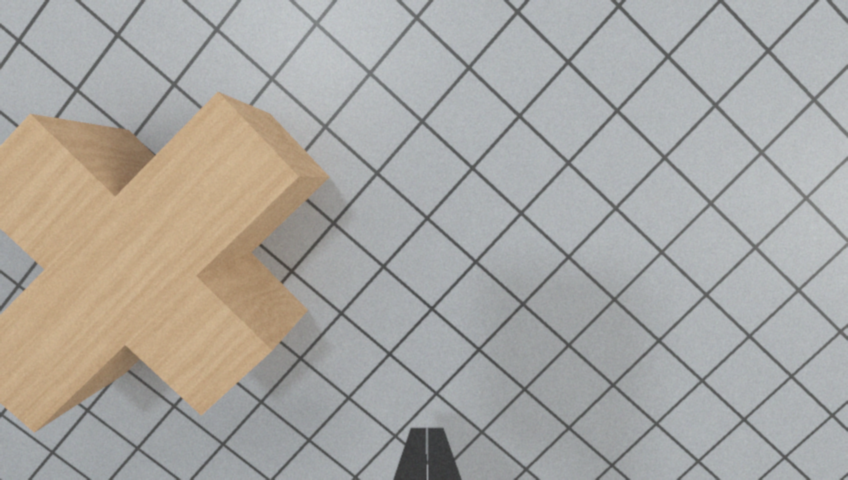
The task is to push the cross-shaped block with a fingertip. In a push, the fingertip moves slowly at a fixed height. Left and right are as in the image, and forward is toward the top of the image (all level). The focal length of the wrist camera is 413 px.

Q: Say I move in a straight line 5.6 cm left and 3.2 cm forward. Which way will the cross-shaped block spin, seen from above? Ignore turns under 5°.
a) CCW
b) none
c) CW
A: c

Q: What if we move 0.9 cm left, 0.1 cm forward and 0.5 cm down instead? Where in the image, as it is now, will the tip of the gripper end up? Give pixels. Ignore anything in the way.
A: [386, 438]
